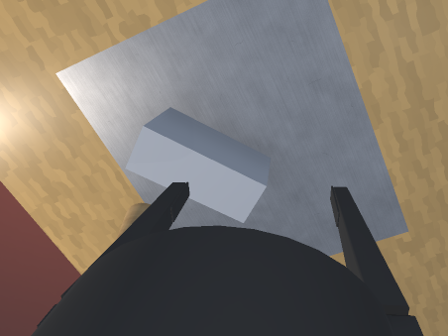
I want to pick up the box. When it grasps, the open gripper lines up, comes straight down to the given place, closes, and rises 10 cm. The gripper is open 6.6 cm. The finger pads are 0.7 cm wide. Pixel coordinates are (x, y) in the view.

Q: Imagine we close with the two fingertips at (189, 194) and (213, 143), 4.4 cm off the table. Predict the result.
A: It's held firmly, and lifts cleanly.
